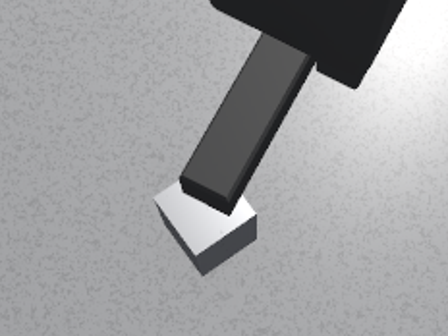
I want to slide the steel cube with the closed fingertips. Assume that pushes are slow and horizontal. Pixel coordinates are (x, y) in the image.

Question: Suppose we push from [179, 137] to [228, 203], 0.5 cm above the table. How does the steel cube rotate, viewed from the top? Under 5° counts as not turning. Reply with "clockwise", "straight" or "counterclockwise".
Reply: clockwise
